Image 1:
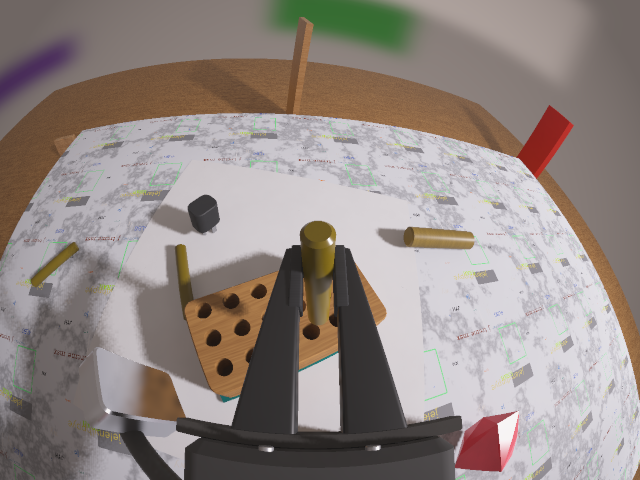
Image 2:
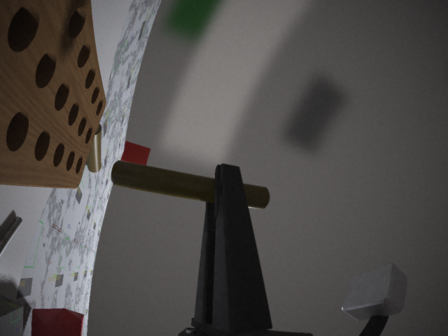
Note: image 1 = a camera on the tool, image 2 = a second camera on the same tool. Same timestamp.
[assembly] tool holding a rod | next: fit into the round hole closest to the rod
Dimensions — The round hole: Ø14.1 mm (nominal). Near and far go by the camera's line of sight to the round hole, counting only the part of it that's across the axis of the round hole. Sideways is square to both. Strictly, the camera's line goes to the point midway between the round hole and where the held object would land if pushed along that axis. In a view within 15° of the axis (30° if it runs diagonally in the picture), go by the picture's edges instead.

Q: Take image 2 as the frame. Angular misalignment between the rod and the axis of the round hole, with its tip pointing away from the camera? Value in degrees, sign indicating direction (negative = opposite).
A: 8
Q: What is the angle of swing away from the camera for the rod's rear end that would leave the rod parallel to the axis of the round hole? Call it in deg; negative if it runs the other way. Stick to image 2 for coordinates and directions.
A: 8
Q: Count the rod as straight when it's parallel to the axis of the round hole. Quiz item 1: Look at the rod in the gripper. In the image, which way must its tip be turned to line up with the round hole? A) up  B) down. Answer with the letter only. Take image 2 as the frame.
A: A
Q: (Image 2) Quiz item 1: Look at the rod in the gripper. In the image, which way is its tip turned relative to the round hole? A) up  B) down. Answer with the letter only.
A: B
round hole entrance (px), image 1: (311, 331)
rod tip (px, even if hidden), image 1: (318, 316)
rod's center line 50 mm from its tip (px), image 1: (318, 280)
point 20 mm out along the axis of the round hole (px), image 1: (315, 323)
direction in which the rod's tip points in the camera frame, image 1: [0.00, 0.61, 0.79]
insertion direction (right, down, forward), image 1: [-0.17, 0.60, 0.78]
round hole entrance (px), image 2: (59, 154)
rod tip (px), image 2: (113, 172)
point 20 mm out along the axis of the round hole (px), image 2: (90, 164)
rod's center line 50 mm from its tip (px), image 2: (203, 188)
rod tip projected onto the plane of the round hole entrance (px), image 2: (58, 154)
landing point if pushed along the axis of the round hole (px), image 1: (311, 331)
